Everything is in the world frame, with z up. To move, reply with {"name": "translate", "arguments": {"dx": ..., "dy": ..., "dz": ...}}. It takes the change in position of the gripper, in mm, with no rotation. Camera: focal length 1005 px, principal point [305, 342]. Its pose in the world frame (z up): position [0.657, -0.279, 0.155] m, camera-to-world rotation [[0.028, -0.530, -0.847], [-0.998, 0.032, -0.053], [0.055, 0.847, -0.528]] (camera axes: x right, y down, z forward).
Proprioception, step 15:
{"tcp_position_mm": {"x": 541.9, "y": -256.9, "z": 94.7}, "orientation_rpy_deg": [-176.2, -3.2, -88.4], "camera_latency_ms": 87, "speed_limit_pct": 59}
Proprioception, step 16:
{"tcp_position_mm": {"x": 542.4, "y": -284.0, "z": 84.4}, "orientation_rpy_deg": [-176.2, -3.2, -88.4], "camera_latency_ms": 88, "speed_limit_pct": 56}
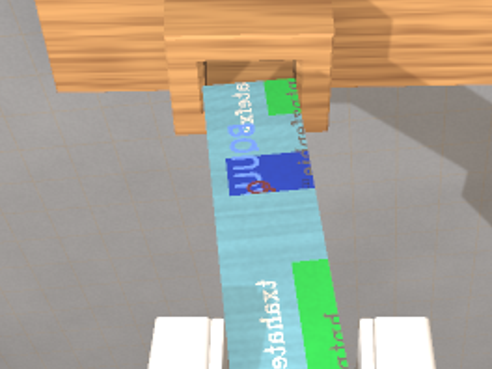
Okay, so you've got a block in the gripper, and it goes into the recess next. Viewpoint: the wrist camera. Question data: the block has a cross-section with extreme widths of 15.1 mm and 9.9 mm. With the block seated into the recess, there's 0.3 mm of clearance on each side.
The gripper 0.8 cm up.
{"name": "translate", "arguments": {"dx": 0.0, "dy": 0.0, "dz": 8.0}}
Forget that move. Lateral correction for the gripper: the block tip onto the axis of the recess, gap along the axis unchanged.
{"name": "translate", "arguments": {"dx": -2.9, "dy": -0.2, "dz": 0.0}}
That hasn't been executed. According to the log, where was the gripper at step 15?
{"x": 541.9, "y": -256.9, "z": 94.7}
